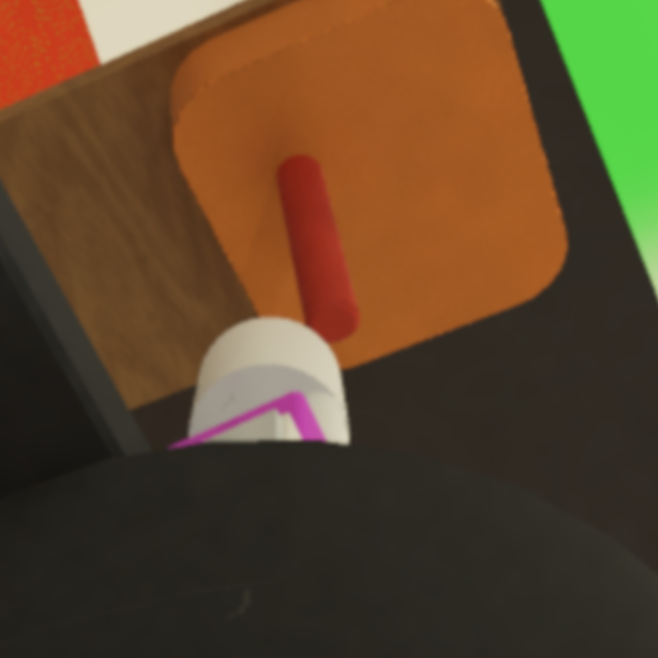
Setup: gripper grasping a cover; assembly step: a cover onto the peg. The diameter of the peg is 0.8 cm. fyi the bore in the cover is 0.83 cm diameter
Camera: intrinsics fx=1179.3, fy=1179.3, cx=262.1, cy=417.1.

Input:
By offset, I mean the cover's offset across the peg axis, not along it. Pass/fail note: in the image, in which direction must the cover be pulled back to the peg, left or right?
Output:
Right
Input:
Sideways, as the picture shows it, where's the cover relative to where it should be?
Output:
Too far left
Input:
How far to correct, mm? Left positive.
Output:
-10 mm
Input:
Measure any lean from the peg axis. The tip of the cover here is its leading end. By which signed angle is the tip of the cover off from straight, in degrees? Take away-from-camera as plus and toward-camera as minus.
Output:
+22°
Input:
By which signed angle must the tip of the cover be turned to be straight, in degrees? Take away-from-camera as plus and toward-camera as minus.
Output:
-22°
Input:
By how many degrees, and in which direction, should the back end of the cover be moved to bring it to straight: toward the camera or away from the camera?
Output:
22°, away from the camera
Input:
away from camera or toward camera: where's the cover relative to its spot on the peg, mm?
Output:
away from camera, 2 mm
